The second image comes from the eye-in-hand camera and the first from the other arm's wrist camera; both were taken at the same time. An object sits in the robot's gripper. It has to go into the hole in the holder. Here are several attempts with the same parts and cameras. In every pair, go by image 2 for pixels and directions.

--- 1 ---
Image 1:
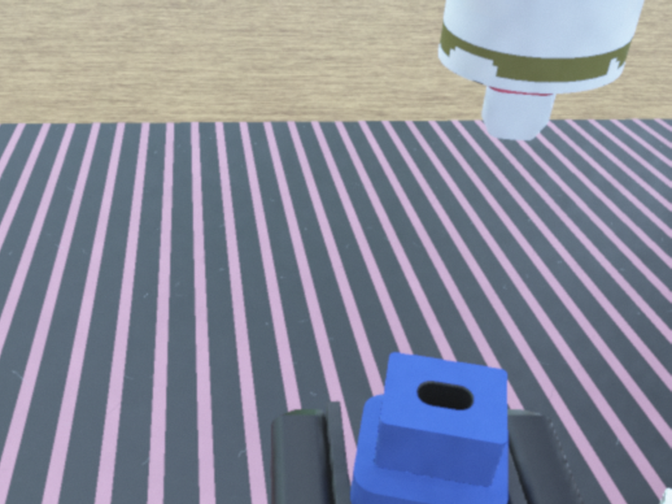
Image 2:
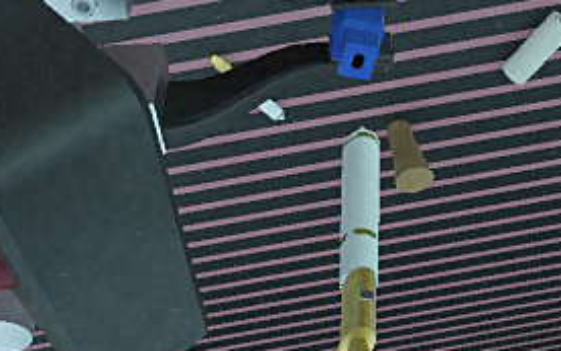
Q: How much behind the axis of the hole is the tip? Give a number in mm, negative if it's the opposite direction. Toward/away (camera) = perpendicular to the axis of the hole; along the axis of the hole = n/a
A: 0.1

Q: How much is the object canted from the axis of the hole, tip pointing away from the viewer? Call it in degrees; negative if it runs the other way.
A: 2

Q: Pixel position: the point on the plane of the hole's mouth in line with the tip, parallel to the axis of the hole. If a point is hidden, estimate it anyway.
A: (358, 62)

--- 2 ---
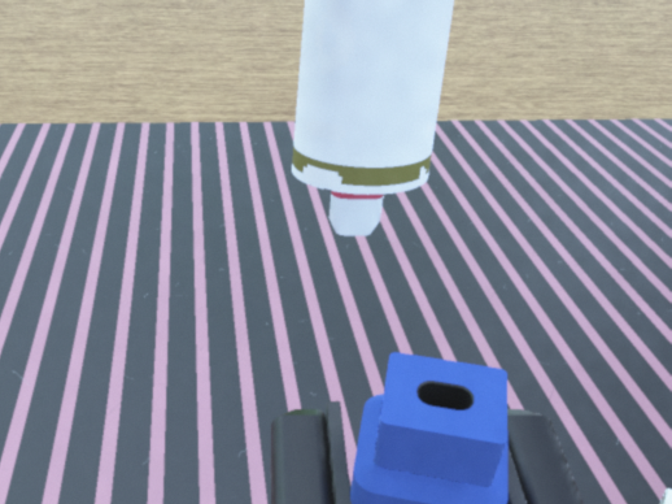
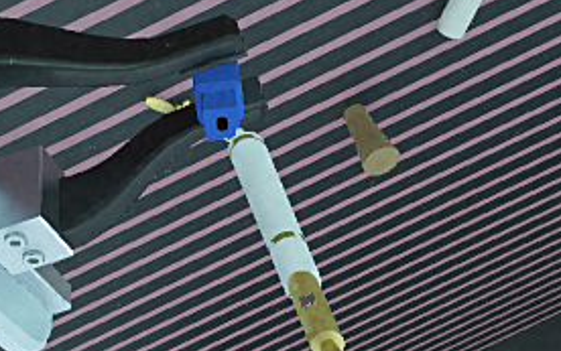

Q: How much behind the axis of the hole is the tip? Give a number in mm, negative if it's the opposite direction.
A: -8.4

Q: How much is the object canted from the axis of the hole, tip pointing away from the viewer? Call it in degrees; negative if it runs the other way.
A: 0

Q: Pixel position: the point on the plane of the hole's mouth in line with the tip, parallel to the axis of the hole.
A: (234, 92)
